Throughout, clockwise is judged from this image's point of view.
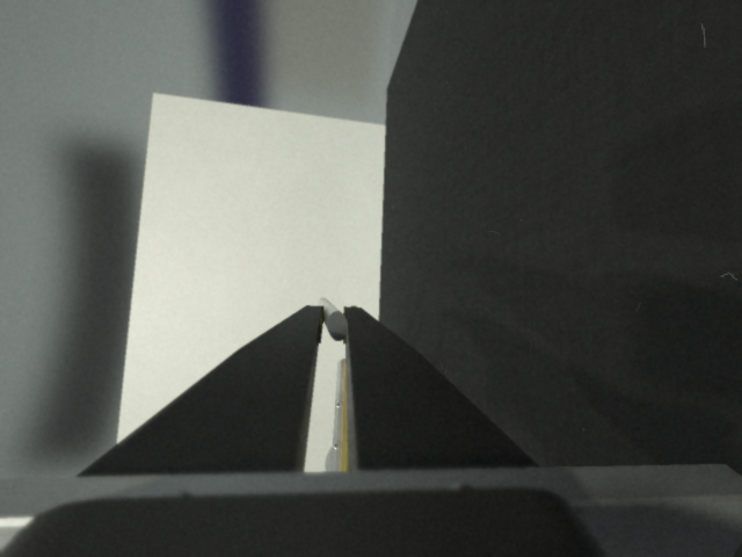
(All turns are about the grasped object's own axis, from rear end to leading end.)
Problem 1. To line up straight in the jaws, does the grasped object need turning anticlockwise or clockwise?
clockwise
